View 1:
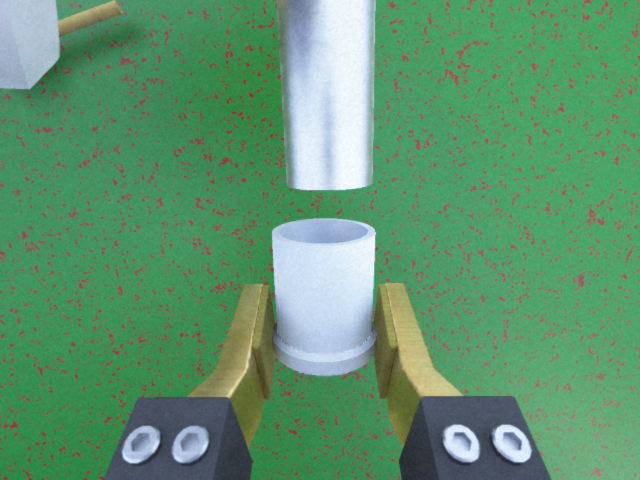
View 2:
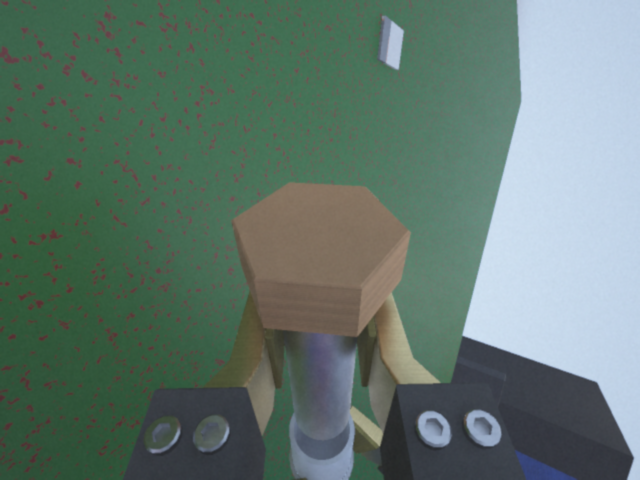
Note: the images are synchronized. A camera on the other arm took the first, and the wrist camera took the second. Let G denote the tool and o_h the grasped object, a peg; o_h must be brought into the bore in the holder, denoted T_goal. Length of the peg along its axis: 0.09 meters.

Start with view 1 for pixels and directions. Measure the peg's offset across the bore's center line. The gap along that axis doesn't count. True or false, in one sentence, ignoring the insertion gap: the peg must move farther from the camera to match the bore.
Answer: False, it must not move farther from the camera.

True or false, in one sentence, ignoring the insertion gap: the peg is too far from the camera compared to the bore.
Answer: True, it is too far from the camera.

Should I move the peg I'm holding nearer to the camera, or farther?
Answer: I should move it nearer.

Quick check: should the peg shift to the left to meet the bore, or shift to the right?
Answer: It should shift to the left.
